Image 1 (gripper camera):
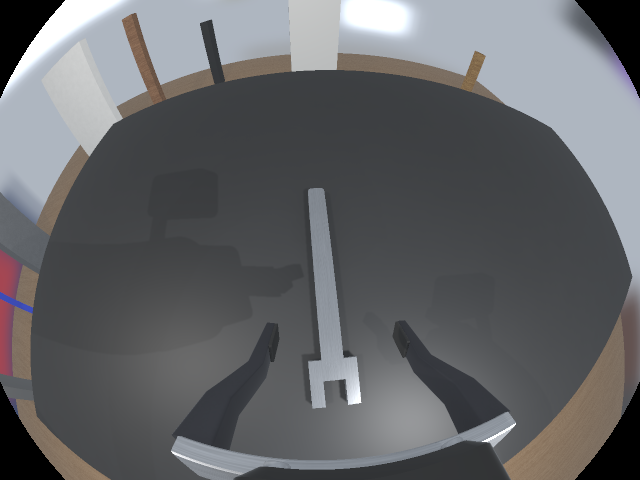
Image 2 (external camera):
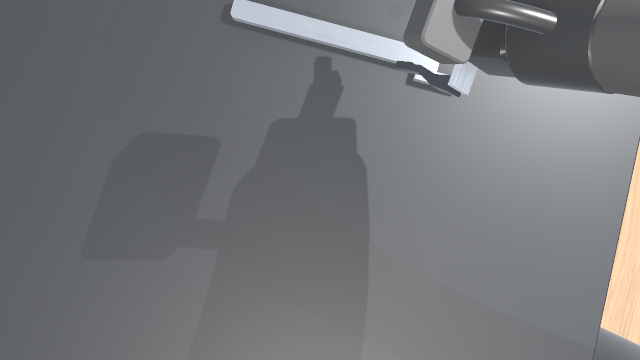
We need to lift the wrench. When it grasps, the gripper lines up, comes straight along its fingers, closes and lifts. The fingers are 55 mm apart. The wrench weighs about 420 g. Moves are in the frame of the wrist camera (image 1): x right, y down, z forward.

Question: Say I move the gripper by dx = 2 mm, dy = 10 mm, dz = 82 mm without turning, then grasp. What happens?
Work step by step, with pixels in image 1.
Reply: Open fingertips: (299, 303) and (364, 302)
Their height above the table: 22 mm
Way in: clear.
Between the pads: nothing. They close 10 mm short of it.
Answer: The fingers miss it, and close on air.
